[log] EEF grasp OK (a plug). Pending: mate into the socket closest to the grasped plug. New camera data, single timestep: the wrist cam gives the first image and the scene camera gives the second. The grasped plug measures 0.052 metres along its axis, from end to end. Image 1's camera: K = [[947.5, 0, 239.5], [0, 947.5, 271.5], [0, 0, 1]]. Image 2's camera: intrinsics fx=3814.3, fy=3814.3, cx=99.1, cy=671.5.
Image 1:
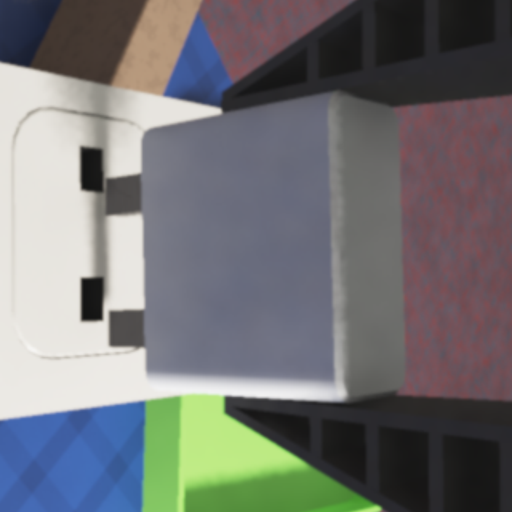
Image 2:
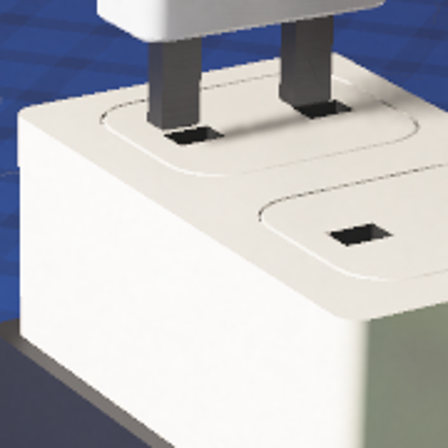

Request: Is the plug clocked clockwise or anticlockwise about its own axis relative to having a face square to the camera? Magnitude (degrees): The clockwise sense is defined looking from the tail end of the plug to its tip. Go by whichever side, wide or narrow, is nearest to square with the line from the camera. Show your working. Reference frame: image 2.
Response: Across its tip, its midline runs from (154, 128) to (323, 99)
Square to the camera, that would run from (140, 111) to (338, 116)
So it's rolled about 32° anticlockwise
Final answer: anticlockwise, 32°
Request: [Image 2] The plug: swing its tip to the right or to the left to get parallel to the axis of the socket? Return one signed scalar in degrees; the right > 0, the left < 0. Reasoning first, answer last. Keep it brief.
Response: Tip at (239, 113)
10 mm back along its center line: (241, 46)
If it were straight, that would be at (240, 46)
The difference has a component of 0.7 px to the right
At about 7.06 px/mm, that's 0.7 / 7.06 = 0.1 mm
Its tail end leans asin(0.1 / 10) = 1° that way, so its tip points to the left
Final answer: 1
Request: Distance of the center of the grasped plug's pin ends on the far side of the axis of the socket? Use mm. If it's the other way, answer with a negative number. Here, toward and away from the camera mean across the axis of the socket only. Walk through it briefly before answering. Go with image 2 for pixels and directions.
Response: Image 2: tip at (239, 113), socket at (259, 122)
Image 1: tip at (113, 262), socket at (92, 234)
Let g be the gap along the axis, d the offset away from image 2's camera, and s the offset to the right in image 2
s ≈ -2.9 mm
In image 2 it looks 1.2 mm out along the axis: 0.94 g + 0.35 d = 1.2
In image 1 it looks 3.3 mm out along the axis: 0.66 g - 0.6 d + 0.45 s = 3.3
Solving: g = 2.9 mm, d = -4.4 mm
Final answer: -4.4
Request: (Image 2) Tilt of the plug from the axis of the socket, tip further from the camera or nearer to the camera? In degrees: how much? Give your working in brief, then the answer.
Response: Tip at (239, 113)
10 mm back along its center line: (241, 46)
If it were straight, that would be at (240, 46)
The difference has a component of 0.6 px further from the camera
At about 2.35 px/mm, that's 0.6 / 2.35 = 0.3 mm
Its tail end leans asin(0.3 / 10) = 2° that way, so its tip points nearer to the camera
Final answer: nearer, 2°
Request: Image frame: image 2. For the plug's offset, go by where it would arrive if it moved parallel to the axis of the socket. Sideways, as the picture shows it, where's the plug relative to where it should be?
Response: Too far left
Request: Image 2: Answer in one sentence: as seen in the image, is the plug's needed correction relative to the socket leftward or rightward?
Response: Its needed correction is rightward.
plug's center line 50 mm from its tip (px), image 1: (361, 247)
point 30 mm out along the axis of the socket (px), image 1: (226, 226)
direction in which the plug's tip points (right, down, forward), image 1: [-0.75, 0.04, 0.66]
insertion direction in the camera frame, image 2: [0.00, 0.88, 0.48]
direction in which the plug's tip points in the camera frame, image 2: [-0.01, 0.89, 0.45]
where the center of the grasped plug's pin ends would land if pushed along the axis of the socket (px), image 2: (239, 133)
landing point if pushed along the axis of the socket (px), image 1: (102, 263)
